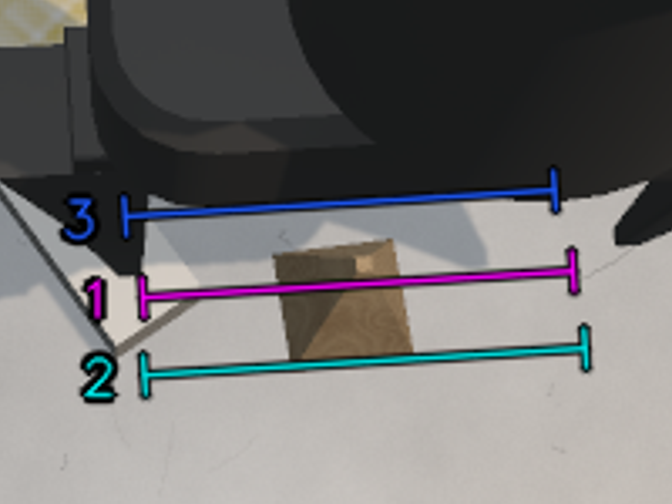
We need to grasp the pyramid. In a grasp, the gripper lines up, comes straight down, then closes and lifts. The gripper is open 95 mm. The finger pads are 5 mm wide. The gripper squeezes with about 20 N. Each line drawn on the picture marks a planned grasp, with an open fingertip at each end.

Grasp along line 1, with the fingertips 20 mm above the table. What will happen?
It's held firmly, and lifts cleanly.
